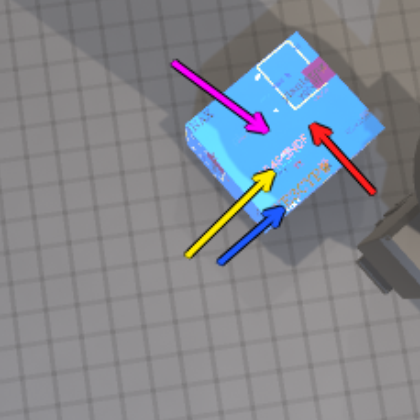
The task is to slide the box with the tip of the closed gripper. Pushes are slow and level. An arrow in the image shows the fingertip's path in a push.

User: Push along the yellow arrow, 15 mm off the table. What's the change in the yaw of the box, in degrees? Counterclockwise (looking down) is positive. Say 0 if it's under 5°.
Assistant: 7
